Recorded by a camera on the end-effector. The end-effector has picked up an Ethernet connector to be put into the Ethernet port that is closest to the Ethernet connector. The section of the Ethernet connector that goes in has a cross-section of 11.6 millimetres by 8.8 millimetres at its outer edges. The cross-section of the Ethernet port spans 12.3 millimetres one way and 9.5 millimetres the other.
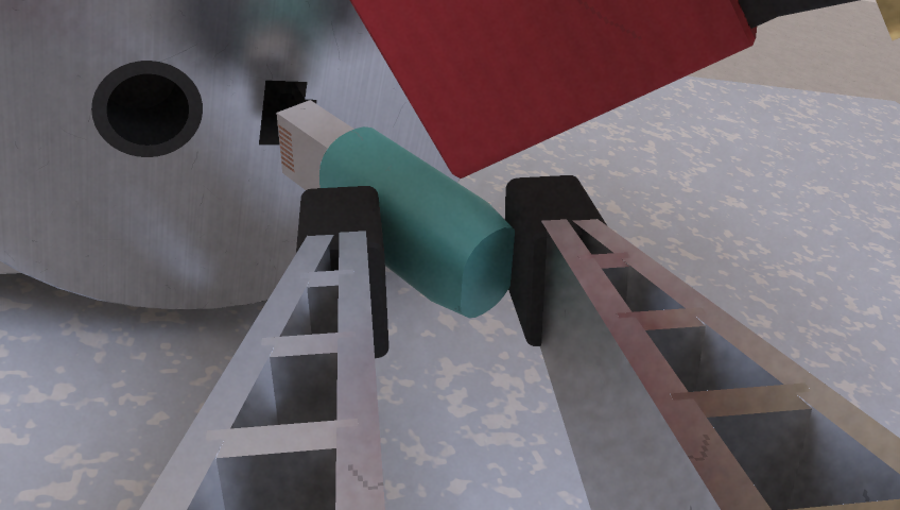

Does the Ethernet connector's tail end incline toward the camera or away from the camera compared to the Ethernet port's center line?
away
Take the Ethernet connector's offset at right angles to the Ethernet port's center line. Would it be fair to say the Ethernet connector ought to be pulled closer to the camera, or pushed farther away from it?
pushed
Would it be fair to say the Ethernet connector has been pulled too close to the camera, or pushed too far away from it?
pulled
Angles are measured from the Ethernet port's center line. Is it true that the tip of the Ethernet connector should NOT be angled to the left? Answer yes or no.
yes
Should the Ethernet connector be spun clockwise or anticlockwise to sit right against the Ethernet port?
clockwise
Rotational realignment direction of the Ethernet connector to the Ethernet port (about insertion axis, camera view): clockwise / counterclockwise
clockwise
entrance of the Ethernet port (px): [282, 113]
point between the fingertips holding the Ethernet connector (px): [442, 234]
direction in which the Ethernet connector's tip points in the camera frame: [-0.68, -0.48, 0.55]
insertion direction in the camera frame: [-0.39, -0.56, 0.73]
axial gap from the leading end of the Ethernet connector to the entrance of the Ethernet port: 9.9 mm
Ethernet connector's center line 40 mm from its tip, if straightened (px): [372, 274]
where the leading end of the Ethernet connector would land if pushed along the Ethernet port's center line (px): [280, 110]
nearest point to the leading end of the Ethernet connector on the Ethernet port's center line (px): [297, 139]
